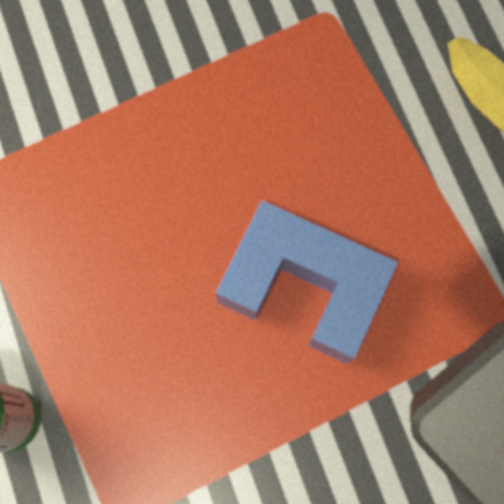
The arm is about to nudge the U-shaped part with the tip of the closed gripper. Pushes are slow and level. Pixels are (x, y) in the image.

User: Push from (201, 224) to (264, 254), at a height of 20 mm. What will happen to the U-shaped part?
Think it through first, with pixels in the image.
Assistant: In the image, it goes mostly right.
The center of mass is at (307, 277).
The push's line passes through the center of mass.
Pushing right, through the center of mass, slides it with almost no turn.
Answer: It slides along with almost no turn.
